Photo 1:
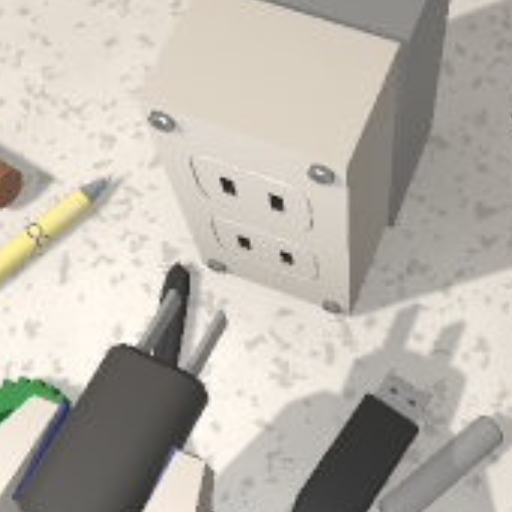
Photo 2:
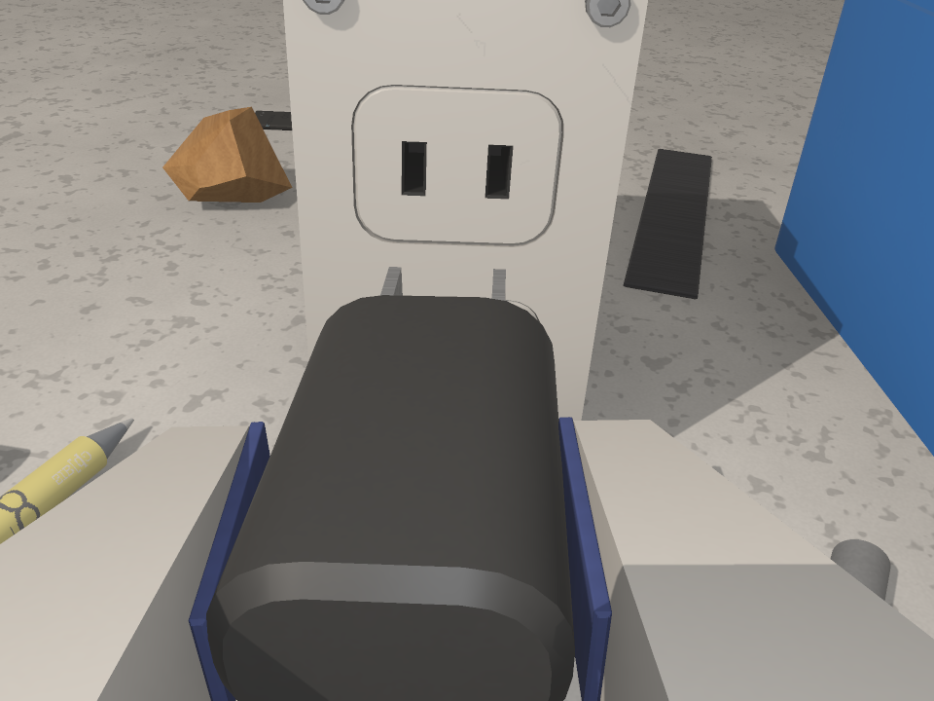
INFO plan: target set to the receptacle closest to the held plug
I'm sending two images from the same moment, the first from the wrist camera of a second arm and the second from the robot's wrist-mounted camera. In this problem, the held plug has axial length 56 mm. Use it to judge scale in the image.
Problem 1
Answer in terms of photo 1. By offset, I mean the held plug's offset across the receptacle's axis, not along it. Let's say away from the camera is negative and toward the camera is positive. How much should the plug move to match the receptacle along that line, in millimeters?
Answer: +4.0 mm
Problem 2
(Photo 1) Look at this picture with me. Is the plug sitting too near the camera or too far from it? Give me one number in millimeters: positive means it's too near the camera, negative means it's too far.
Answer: -4.0 mm
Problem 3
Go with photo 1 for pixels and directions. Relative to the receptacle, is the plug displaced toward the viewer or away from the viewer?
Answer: Away from the viewer
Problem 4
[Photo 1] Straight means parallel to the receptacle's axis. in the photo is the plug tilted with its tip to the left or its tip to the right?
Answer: right
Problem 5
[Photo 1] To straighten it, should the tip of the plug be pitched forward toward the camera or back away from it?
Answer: The tip should be pitched forward toward the camera.
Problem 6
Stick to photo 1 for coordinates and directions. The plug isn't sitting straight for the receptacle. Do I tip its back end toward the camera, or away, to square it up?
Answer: Away
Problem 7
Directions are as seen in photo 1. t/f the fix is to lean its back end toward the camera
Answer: false
